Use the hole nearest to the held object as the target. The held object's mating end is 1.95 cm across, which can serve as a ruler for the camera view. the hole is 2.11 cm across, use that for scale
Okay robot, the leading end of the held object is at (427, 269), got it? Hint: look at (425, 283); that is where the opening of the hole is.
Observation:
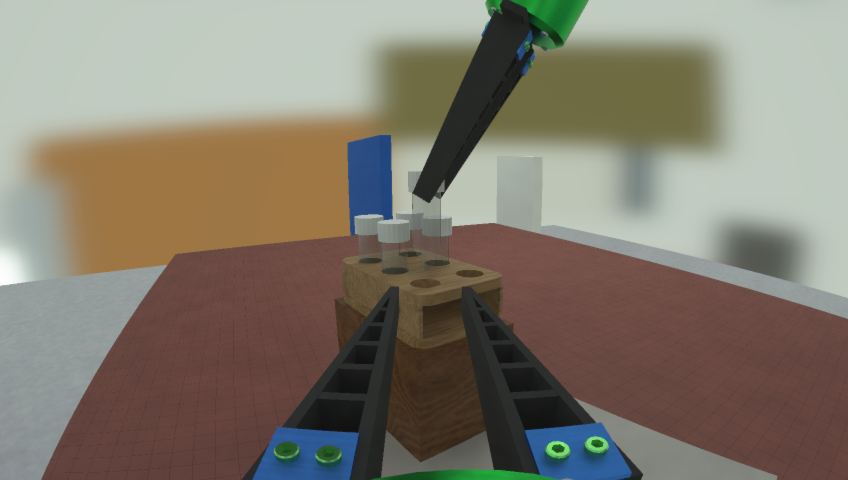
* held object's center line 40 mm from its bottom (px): (426, 212)
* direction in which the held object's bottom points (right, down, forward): [0.01, 0.98, 0.22]
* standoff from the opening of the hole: 8 mm
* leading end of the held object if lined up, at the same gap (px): (425, 272)
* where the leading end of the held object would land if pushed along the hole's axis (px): (427, 280)

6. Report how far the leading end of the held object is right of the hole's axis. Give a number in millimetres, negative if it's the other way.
+1

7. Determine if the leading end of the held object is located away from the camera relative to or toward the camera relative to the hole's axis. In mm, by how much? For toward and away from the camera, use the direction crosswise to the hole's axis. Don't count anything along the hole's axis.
Unclear from this view: probably between 4 mm away and 14 mm away. I'd look again from closer, or from another side.
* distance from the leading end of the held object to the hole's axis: 6 mm
